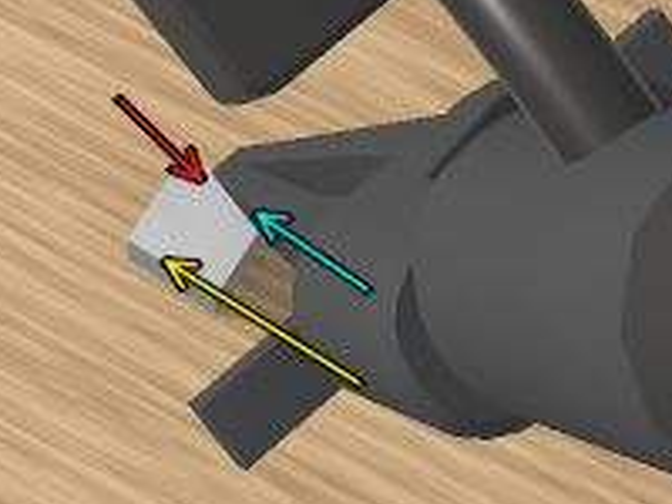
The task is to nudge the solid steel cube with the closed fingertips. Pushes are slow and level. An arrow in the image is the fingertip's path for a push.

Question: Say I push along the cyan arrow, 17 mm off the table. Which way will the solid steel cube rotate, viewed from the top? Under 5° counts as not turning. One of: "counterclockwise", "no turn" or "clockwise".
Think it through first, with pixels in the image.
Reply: The push goes from (368, 290) to (258, 214).
In the image, it goes mostly left.
The center of mass is at (199, 234). Projected to the push's height, it's at (200, 230).
The push's line passes above the center of mass.
Pushing left, above the center of mass, turns it counterclockwise.
Answer: counterclockwise
